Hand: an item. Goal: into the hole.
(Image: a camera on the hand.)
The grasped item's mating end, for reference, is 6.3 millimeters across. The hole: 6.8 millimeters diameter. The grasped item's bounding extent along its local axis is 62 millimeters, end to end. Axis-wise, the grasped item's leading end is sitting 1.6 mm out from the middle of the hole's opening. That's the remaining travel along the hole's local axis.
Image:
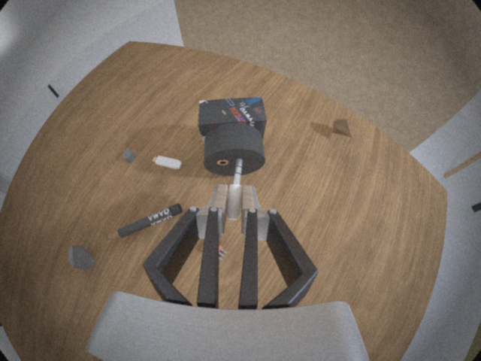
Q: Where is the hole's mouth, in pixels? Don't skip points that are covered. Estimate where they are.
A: [222, 162]
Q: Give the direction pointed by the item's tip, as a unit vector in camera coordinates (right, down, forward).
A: [0.11, -0.92, 0.39]
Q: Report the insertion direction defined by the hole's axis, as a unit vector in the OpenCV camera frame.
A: [-0.07, -0.93, 0.35]
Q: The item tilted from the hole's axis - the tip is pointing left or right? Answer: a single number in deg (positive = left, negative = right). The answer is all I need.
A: -10
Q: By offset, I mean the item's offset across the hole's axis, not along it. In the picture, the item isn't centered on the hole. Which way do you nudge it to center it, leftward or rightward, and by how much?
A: Leftward, 17.6 mm
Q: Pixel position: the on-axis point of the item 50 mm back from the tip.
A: [233, 206]
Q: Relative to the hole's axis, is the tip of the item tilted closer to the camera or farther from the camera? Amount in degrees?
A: farther, 2°
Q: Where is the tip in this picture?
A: [239, 159]
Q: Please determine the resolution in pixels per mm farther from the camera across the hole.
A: 0.4
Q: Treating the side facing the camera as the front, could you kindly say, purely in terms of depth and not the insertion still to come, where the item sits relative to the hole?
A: In front of it
